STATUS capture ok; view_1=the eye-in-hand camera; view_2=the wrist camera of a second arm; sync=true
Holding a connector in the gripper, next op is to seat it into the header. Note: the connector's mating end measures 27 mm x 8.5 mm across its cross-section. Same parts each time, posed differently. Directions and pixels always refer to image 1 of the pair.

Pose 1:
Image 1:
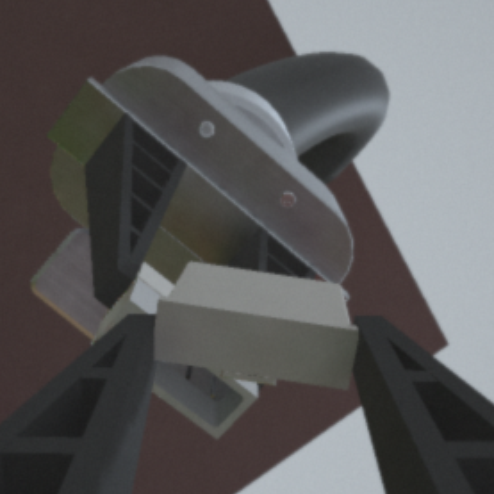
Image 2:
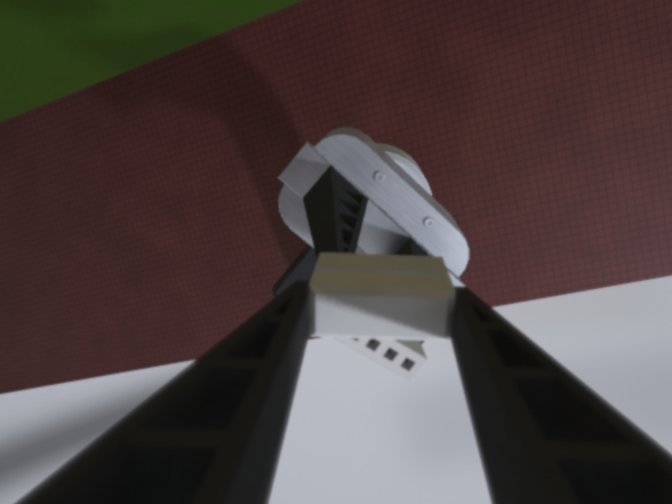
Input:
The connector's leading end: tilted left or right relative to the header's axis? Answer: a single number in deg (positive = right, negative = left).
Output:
4

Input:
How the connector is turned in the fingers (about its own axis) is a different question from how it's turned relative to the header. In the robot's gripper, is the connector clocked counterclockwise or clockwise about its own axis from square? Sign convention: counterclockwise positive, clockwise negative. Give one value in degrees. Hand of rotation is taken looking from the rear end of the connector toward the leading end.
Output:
-8
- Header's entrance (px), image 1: (175, 372)
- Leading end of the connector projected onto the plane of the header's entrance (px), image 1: (260, 289)

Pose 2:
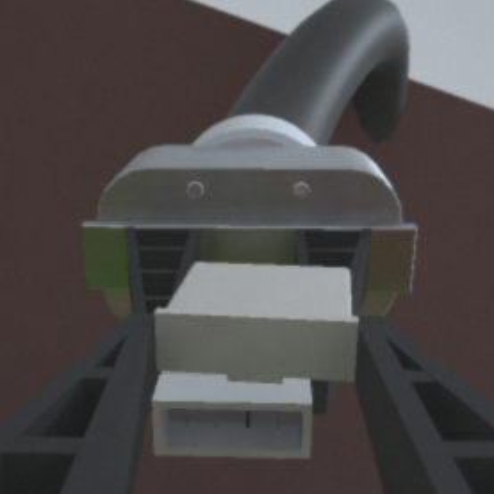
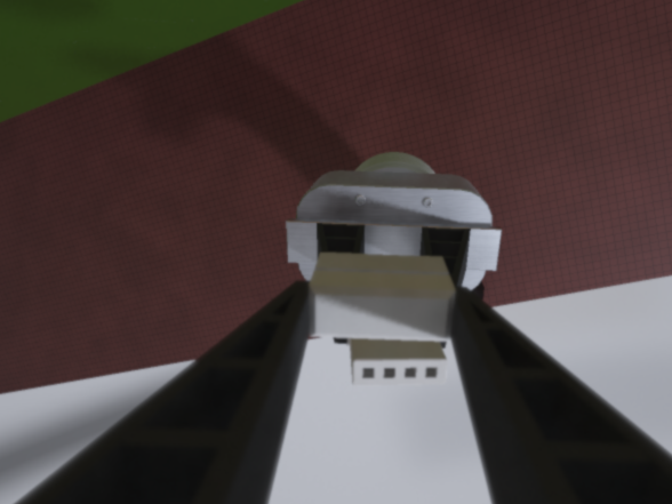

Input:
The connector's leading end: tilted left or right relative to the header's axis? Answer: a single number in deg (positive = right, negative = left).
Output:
5

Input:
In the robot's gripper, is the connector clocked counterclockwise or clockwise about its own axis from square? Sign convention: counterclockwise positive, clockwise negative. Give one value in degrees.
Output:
0
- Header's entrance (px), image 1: (231, 429)
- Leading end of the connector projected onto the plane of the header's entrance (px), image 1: (270, 282)

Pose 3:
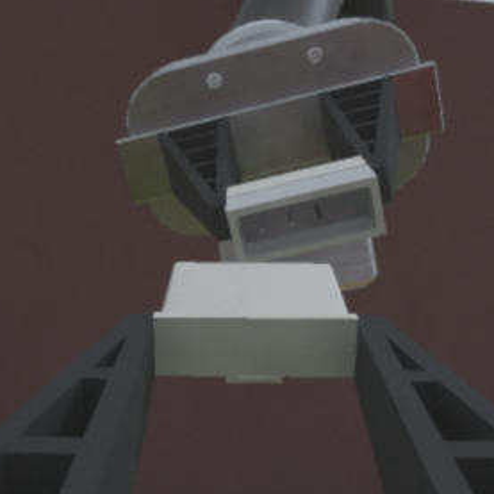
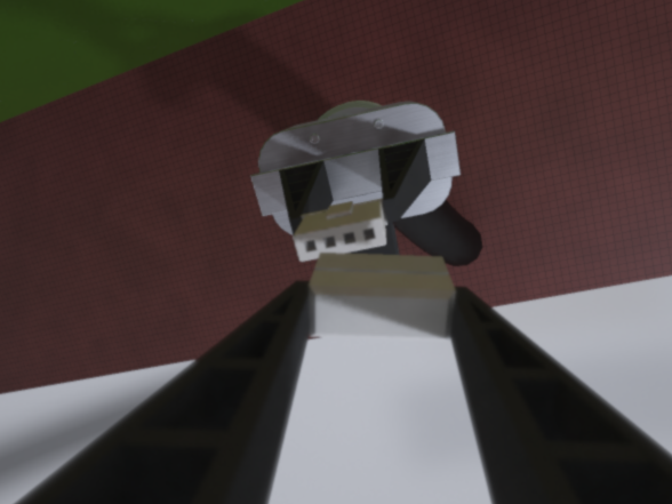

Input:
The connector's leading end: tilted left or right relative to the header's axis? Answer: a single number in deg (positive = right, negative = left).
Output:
0

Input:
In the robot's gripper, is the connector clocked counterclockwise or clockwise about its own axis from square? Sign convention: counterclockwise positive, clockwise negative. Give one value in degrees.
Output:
0
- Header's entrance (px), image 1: (306, 222)
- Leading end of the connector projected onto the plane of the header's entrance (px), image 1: (250, 246)
